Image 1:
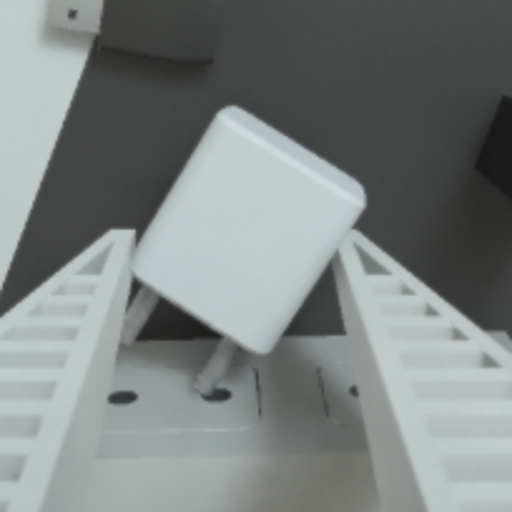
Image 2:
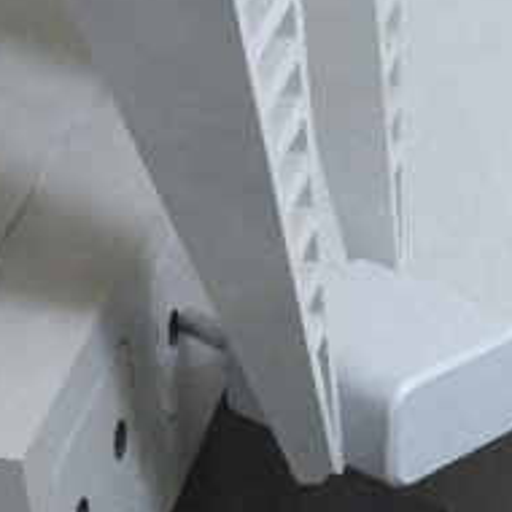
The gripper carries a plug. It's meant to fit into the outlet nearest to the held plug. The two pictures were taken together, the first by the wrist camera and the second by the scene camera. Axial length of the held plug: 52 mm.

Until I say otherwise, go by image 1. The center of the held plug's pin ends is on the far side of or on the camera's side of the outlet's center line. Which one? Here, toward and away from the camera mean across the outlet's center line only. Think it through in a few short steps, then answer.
Image 1: leading end at [161, 364], outlet at [169, 396]
Image 2: leading end at [230, 301], outlet at [189, 296]
Let g be the gap along the axis, d the offset away from image 1's camera, and s the offset to the right in image 1
s ≈ -1.3 mm
In image 1 it looks 6.2 mm out along the axis: 0.9 g + 0.44 d = 6.2
In image 2 it looks 0.4 mm across the axis (down is positive): 0.77 d + 0.64 s = 0.4
Solving: g = 6.1 mm, d = 1.6 mm
Answer: far side

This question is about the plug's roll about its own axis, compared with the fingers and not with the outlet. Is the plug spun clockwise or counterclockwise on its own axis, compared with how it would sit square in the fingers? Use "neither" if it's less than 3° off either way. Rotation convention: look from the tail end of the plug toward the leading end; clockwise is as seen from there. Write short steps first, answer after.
Across its leading end, its midline runs from [113, 333] to [210, 395]
Square in the fingers, that would run from [111, 337] to [211, 391]
So it's rolled about 9° clockwise
Answer: clockwise

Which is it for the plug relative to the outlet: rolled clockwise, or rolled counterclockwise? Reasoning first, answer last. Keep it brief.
Across its leading end, its midline runs from [113, 333] to [210, 395]
Matched to the outlet, that would run from [111, 336] to [211, 392]
So it's rolled about 8° clockwise
Answer: clockwise

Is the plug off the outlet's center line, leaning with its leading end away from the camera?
yes

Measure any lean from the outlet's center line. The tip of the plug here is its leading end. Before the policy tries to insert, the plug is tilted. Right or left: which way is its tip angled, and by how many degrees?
Left, 32 degrees

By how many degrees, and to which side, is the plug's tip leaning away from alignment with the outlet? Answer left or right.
32 degrees, left

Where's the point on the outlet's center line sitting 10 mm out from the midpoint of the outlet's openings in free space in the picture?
[167, 349]

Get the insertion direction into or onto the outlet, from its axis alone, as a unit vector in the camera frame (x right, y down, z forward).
[0.03, 0.98, 0.18]

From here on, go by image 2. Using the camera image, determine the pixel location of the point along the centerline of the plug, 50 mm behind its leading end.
[459, 404]

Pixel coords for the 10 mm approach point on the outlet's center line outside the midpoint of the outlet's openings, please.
[250, 299]

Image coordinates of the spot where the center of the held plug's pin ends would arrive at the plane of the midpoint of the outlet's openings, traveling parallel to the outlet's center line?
[192, 298]

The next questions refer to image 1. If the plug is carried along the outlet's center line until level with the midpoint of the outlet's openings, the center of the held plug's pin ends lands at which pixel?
[163, 393]
